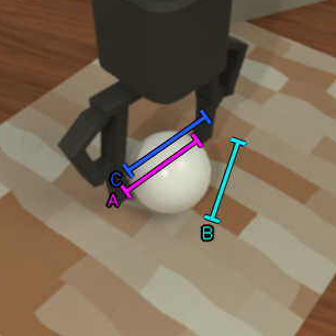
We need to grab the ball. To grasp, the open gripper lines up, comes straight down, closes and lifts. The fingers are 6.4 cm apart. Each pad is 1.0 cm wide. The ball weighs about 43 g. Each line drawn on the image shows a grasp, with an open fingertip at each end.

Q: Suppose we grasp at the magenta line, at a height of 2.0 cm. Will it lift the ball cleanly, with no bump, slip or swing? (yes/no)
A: yes
